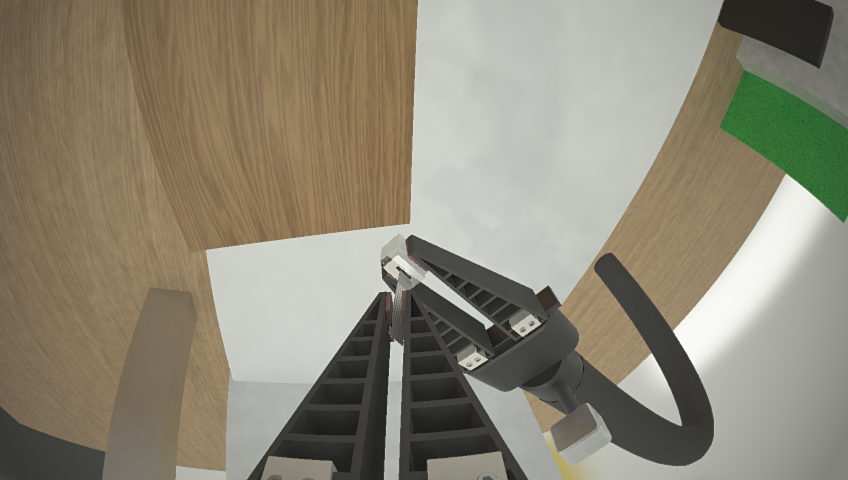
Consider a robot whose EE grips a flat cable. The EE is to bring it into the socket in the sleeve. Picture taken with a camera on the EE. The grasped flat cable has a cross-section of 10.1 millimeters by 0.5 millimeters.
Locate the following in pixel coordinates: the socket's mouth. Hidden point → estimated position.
[403, 273]
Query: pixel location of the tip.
[405, 276]
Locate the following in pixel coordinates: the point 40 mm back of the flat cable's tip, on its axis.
[396, 332]
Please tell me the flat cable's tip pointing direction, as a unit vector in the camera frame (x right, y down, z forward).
[0.06, -0.55, 0.84]
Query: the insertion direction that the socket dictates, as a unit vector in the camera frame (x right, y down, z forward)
[-0.04, -0.46, 0.89]
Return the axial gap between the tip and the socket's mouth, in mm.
10.8 mm
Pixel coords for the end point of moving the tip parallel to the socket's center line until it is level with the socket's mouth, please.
[405, 265]
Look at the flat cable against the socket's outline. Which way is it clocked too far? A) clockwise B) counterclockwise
A
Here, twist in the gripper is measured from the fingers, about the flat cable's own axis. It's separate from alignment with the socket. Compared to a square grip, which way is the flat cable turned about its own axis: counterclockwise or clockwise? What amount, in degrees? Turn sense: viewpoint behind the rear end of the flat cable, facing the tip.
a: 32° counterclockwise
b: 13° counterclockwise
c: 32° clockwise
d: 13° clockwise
a
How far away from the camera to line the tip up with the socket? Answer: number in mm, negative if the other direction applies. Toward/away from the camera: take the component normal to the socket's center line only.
4.9
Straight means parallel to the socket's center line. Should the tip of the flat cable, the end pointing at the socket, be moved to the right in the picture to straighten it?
No
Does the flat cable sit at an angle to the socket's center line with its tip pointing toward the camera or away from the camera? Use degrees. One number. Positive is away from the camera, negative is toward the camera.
-6
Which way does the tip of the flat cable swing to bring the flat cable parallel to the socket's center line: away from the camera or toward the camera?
Away
